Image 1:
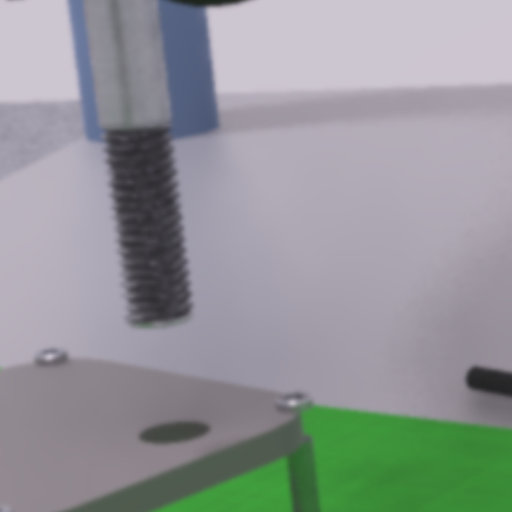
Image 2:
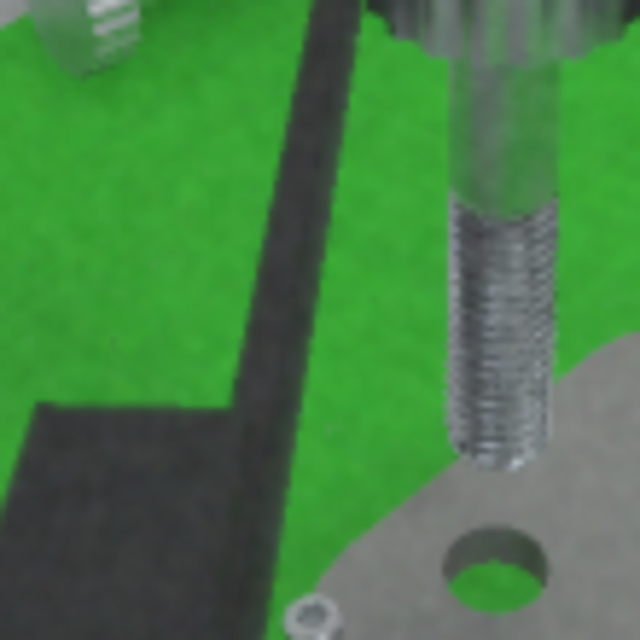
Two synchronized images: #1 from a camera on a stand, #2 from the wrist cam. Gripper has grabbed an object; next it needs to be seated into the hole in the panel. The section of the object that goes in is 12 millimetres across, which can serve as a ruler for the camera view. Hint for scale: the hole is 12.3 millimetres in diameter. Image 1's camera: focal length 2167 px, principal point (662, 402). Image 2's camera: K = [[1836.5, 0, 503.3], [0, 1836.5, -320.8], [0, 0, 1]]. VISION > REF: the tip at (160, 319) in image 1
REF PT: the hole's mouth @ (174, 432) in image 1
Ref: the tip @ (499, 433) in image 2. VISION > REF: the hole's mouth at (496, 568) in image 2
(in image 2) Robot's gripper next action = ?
It's lined up and straight, so push it straight in.
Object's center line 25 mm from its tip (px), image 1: (142, 175)
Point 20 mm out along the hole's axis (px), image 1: (160, 321)
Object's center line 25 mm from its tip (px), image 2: (502, 252)
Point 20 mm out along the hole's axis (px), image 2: (498, 435)
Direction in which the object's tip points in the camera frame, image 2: [-0.01, 0.93, 0.38]
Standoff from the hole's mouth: 20.3 mm
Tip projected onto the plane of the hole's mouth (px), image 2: (496, 568)
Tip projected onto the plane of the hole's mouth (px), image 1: (174, 432)
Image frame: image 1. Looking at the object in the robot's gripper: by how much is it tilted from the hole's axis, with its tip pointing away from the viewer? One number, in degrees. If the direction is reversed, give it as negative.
0
